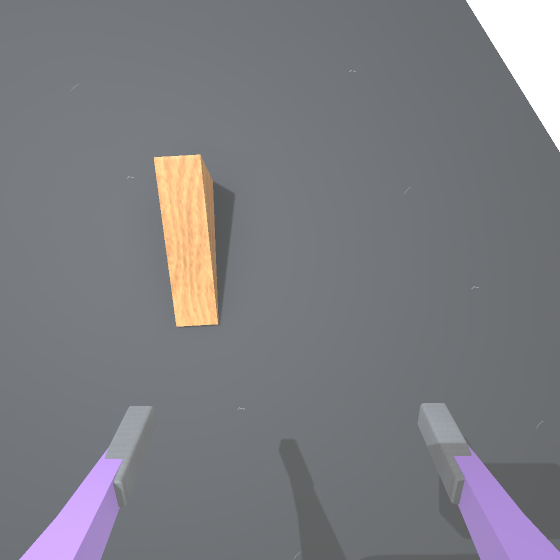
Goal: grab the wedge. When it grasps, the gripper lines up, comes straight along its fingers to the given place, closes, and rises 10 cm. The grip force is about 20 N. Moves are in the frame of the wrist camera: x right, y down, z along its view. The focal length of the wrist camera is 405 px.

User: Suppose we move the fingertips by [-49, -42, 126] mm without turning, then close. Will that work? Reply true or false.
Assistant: false
